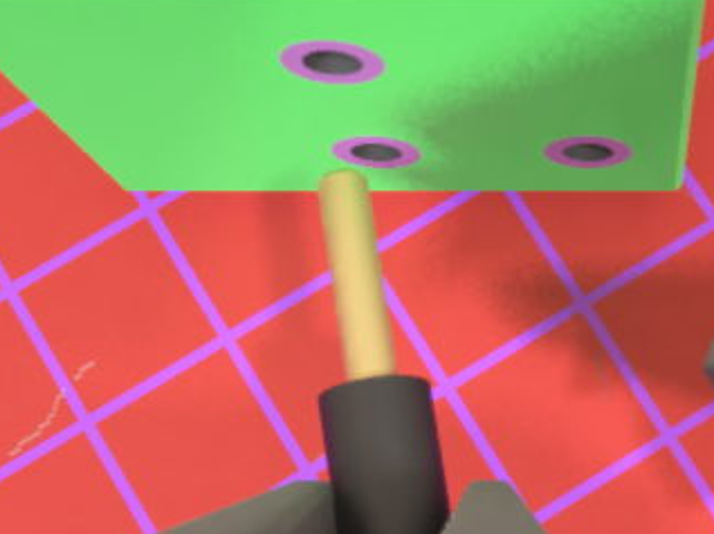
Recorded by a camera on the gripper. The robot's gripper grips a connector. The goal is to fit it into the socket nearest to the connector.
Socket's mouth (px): x=332, y=62
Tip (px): x=341, y=175
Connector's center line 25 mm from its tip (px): x=387, y=480
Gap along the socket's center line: 7.1 mm
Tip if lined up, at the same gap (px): x=329, y=151
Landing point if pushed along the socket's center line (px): x=344, y=91
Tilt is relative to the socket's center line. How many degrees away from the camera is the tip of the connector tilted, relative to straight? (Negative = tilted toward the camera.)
5°
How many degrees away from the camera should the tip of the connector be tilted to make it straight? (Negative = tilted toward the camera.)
-5°
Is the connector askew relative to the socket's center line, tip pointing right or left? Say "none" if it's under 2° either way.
Left
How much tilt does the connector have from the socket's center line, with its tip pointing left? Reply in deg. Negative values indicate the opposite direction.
10
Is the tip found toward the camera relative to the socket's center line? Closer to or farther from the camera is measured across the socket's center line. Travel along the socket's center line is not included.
No
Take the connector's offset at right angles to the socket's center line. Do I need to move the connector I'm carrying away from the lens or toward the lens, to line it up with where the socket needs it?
I need to move it toward the lens.
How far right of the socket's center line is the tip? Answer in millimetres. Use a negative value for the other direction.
0.9
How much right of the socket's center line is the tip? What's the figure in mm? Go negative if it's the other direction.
0.9
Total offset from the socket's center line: 5.4 mm
